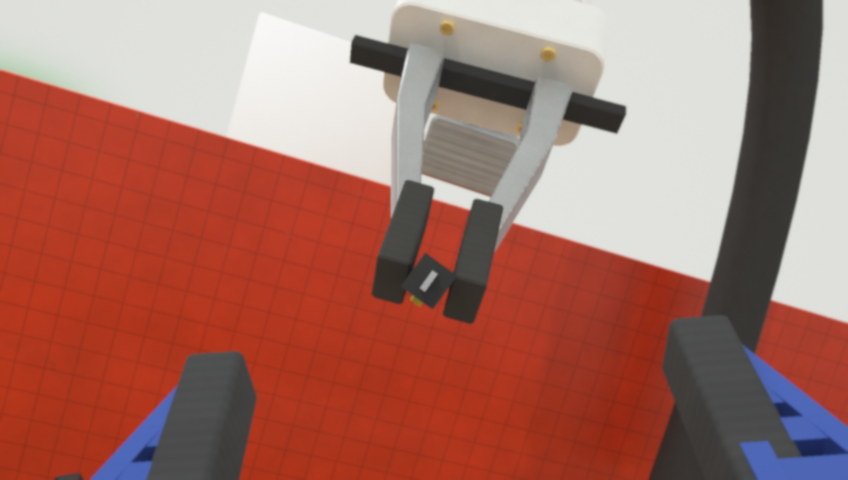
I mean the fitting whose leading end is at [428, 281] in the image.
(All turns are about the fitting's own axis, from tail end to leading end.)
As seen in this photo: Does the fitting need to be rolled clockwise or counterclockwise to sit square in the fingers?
Counterclockwise

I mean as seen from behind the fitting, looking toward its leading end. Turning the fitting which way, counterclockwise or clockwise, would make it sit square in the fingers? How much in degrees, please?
Clockwise, 20 deg

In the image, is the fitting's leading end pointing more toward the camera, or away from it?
Toward

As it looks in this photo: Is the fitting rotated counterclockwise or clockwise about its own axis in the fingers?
Clockwise

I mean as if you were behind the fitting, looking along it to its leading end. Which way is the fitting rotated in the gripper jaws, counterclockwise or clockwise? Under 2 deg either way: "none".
Counterclockwise
